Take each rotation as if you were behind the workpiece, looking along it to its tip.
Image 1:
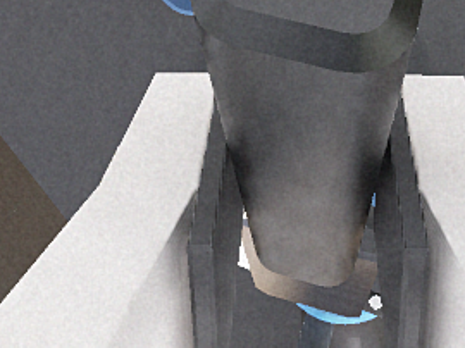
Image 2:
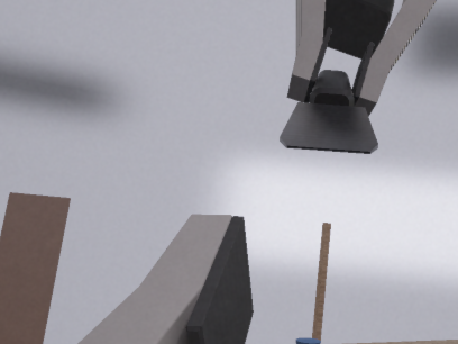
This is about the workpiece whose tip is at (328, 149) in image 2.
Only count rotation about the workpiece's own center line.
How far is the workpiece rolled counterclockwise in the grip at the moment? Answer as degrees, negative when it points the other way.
-14
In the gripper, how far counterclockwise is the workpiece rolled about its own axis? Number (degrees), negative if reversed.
-14
